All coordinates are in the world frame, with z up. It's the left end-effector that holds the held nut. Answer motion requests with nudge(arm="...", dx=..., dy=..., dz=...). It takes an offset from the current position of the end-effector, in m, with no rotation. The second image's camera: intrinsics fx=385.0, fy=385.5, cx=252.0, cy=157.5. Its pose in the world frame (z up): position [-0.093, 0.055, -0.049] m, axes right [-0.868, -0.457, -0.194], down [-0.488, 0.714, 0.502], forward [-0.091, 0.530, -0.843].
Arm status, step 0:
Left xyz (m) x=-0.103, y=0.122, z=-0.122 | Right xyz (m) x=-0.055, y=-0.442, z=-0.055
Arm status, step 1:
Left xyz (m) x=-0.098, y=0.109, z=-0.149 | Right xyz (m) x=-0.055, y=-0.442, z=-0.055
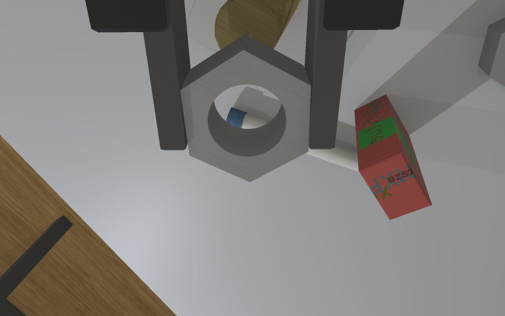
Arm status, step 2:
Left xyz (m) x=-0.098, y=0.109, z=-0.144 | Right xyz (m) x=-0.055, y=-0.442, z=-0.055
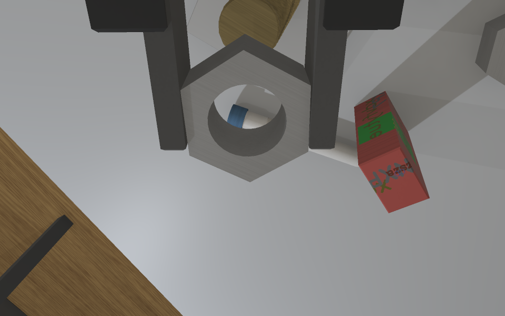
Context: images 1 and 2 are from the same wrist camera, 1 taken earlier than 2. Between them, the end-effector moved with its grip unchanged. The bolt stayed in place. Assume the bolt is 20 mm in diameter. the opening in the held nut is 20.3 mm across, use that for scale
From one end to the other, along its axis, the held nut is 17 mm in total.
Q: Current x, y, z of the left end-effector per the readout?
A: x=-0.098, y=0.109, z=-0.144
